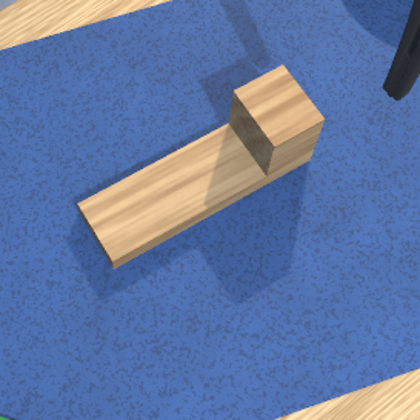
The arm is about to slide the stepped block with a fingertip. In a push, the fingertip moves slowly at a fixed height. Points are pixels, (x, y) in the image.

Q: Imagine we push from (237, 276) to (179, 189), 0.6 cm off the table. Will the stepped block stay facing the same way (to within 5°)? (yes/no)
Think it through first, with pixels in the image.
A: In the image, it goes mostly up.
The center of mass is at (227, 157). Projected to the push's height, it's at (226, 166).
The push's line passes left of the center of mass.
Pushing up, left of the center of mass, turns it clockwise.
Answer: no
